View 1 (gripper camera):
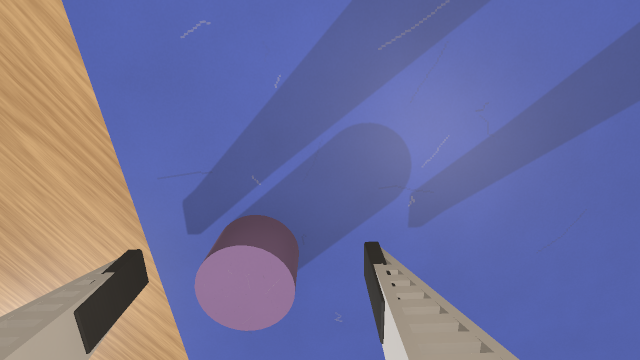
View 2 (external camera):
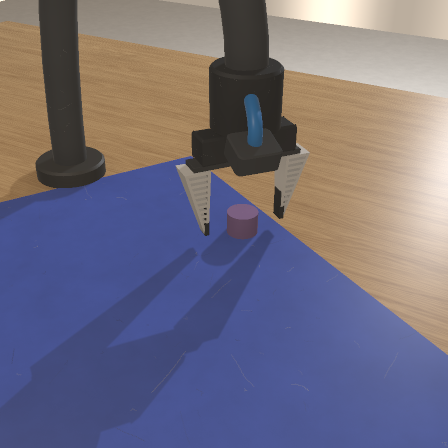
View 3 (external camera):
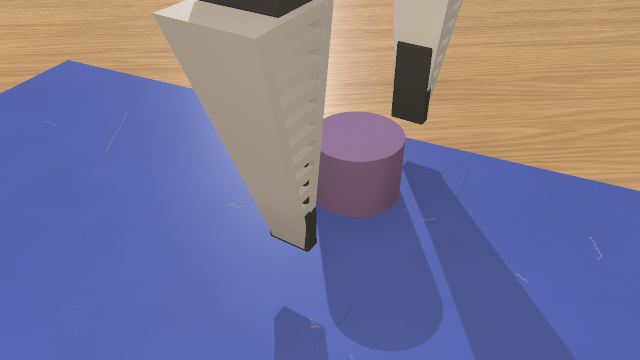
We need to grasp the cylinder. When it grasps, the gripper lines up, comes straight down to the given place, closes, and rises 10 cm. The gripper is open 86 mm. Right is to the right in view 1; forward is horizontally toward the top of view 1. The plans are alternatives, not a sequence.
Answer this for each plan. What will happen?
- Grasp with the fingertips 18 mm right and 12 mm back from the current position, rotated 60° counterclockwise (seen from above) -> A finger catches its edge, and pushes it aside.
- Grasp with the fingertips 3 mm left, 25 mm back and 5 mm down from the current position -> A finger catches its edge, and pushes it aside.
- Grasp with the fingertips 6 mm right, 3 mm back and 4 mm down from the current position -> It's held firmly, and lifts cleanly.
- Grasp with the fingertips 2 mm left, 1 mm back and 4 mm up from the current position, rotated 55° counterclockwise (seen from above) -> It's held firmly, and lifts cleanly.
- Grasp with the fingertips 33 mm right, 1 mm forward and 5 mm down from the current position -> A finger hits the cylinder on the way in.
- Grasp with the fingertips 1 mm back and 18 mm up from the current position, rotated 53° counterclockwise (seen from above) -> The fingers miss it, and close on air.
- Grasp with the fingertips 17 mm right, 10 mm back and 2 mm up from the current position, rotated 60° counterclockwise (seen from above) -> It slips out as the fingers close.
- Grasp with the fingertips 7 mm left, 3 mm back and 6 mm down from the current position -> It's held firmly, and lifts cleanly.
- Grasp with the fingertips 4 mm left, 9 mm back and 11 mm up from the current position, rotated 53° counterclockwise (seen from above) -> It's held firmly, and lifts cleanly.
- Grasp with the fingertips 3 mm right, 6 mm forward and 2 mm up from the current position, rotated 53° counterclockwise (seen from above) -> It's held firmly, and lifts cleanly.
